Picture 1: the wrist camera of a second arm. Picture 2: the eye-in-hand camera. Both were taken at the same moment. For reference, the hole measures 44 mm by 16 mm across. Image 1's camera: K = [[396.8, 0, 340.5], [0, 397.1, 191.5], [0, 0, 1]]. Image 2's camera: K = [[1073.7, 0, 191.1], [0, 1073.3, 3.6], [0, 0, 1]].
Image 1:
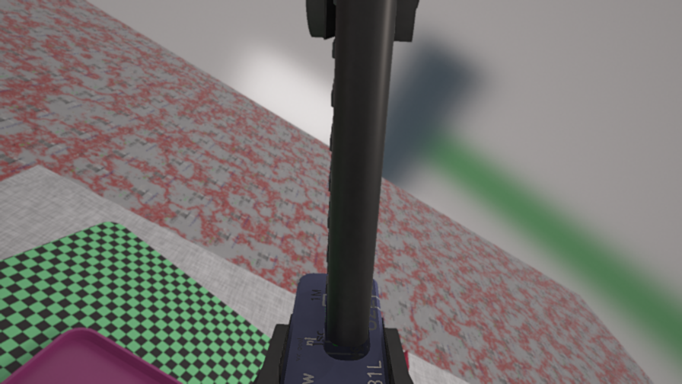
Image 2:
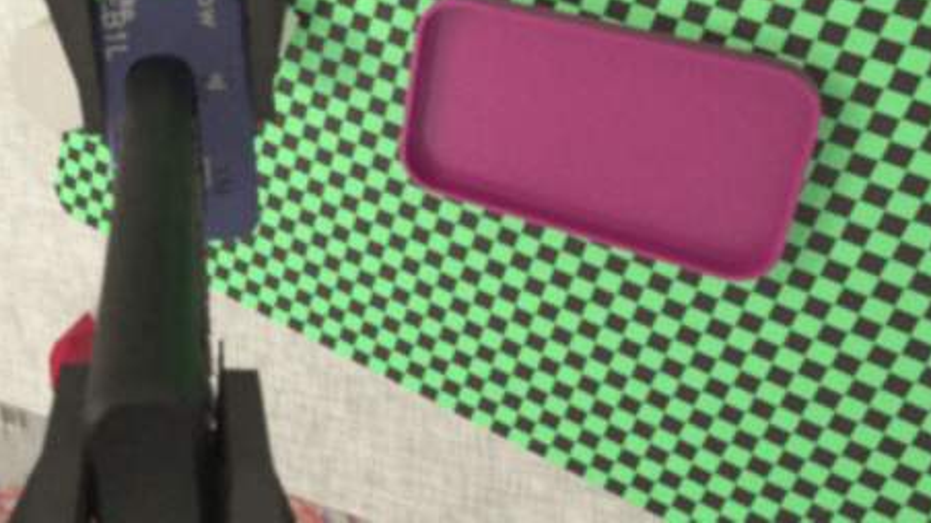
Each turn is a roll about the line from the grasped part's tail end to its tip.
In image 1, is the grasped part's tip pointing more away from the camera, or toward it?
Away
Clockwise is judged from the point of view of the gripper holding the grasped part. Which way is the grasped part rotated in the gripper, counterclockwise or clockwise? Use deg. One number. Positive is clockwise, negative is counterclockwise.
-7.4
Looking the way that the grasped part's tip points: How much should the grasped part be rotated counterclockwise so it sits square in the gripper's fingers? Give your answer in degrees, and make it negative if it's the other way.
-7.4
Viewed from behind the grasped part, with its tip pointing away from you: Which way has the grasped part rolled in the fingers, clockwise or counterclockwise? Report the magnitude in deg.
Counterclockwise, 7.4°
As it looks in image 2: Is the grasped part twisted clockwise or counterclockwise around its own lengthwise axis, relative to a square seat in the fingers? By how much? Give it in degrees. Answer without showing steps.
Counterclockwise, 7.4°
